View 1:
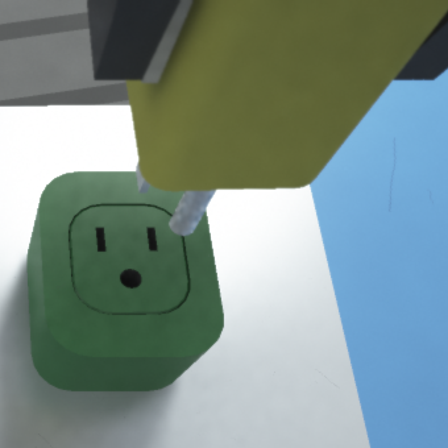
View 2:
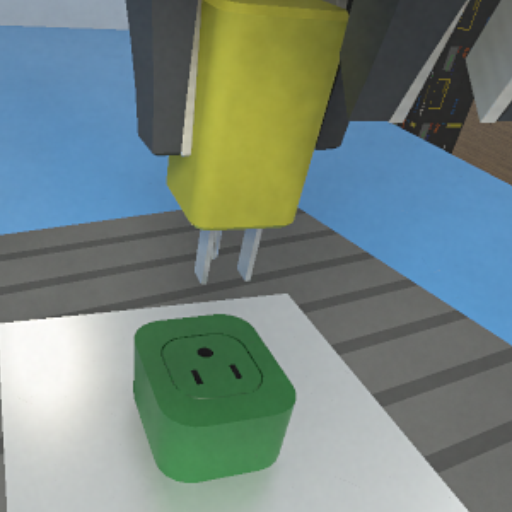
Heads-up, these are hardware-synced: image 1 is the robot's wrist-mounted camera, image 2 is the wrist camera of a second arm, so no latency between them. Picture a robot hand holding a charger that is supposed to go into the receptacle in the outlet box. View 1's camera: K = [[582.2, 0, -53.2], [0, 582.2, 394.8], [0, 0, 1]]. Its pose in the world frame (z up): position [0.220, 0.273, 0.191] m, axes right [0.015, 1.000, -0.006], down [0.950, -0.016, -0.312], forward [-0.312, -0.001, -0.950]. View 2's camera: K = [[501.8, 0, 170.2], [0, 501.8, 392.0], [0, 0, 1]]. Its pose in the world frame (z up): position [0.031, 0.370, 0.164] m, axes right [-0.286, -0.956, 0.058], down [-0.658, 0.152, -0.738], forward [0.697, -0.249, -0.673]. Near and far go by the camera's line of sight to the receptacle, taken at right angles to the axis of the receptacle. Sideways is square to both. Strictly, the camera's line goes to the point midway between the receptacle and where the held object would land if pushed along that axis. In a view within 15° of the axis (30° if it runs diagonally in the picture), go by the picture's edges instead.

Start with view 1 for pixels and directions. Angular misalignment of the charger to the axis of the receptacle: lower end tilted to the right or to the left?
Right
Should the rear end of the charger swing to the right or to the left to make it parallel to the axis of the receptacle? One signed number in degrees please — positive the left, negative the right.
-3
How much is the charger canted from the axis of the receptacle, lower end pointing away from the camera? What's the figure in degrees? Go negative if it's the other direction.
-2
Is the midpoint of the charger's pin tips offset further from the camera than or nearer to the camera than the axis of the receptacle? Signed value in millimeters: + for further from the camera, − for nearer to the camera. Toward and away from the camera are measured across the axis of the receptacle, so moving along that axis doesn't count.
-5.4
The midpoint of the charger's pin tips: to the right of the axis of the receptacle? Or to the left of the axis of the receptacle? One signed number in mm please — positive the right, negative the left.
3.2
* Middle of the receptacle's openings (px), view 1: (128, 257)
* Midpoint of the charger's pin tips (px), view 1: (176, 201)
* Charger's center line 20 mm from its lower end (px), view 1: (218, 117)
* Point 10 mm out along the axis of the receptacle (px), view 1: (141, 233)
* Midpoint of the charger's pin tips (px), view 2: (215, 267)
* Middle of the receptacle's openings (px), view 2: (211, 363)
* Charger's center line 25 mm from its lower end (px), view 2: (232, 178)
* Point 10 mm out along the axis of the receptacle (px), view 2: (214, 338)
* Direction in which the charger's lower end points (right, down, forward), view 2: [-0.10, 0.70, 0.71]
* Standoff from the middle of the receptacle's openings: 30.2 mm
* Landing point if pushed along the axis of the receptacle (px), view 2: (204, 351)
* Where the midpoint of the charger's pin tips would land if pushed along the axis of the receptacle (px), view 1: (130, 279)
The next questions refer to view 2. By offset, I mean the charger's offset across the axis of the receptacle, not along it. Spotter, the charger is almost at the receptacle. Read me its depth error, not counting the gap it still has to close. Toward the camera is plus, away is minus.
-5.7 mm
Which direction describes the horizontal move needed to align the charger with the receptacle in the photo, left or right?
Right
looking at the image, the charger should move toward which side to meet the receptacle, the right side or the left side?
the right side
